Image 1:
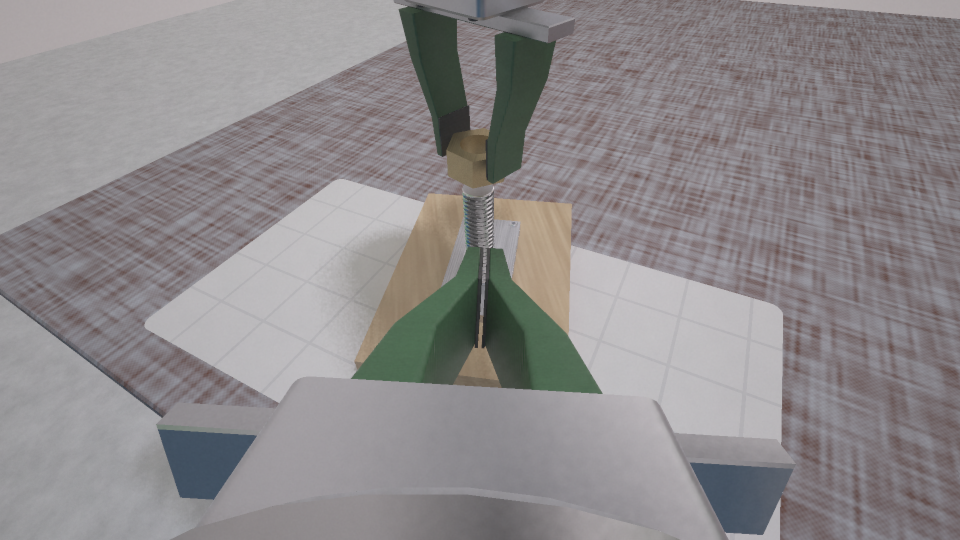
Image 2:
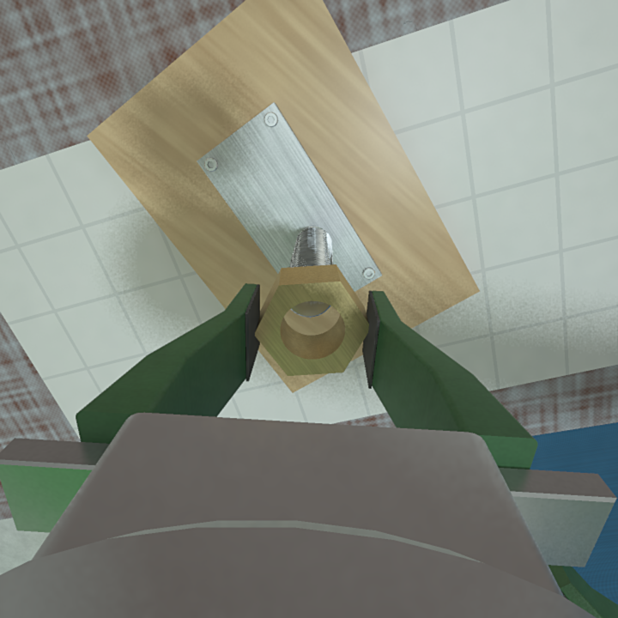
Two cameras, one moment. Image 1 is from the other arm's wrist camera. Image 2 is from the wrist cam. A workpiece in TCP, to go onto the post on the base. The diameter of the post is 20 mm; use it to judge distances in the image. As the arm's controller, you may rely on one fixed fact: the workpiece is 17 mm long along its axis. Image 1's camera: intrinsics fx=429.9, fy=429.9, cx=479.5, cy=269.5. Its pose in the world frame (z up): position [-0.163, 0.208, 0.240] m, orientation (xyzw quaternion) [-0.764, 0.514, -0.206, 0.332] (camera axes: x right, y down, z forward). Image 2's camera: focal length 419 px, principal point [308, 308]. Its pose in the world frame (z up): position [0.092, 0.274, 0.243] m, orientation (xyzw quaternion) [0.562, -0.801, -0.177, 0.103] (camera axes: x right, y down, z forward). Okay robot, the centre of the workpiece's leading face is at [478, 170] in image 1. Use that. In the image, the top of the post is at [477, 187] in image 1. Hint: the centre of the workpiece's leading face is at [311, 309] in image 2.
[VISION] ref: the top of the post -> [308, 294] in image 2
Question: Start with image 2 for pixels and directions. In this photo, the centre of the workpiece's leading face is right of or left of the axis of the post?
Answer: Right
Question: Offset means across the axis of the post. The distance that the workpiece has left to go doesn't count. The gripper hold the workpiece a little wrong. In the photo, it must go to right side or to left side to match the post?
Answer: Left side
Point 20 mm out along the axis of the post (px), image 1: [476, 157]
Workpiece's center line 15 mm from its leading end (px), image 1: [478, 147]
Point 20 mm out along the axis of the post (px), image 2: [306, 316]
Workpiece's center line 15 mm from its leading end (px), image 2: [312, 328]
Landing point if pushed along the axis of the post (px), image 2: [312, 296]
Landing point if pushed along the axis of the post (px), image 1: [478, 188]
